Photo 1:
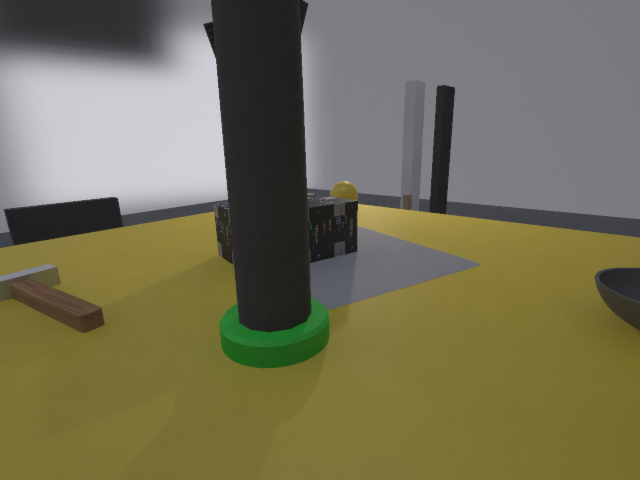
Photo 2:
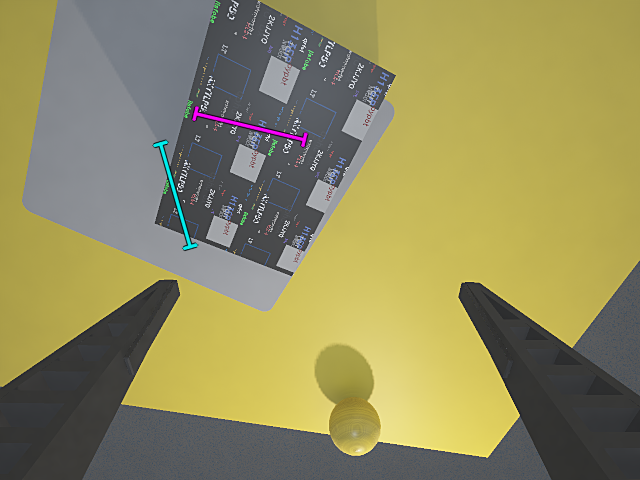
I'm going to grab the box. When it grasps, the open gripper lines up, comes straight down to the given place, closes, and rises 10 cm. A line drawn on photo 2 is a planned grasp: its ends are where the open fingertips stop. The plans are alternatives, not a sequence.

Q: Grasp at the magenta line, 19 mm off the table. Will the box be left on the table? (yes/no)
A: yes

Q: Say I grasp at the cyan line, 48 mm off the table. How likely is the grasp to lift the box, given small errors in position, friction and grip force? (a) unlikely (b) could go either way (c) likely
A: a

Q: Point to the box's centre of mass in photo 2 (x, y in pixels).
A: (270, 144)
